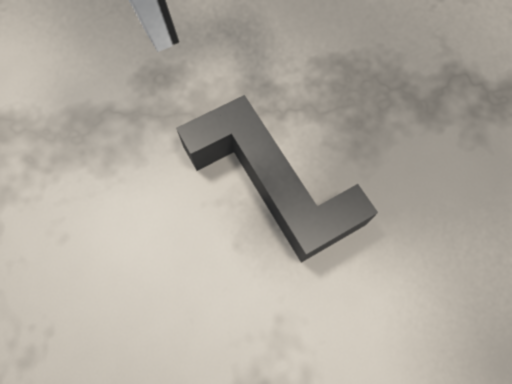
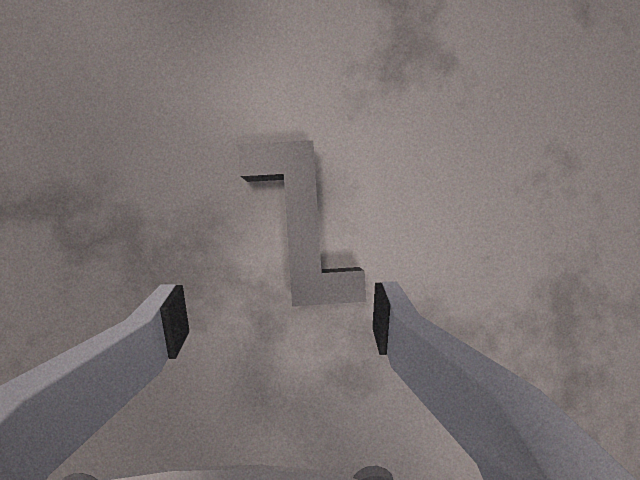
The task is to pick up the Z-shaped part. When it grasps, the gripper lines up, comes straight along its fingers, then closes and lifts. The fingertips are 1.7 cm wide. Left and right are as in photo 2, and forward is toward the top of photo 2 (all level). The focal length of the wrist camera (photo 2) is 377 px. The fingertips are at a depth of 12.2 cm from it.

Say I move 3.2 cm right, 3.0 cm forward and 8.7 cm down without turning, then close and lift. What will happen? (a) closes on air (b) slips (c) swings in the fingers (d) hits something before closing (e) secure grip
d

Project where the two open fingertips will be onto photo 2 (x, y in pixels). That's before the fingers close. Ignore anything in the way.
[297, 222] and [405, 221]

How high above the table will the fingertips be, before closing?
0.8 cm
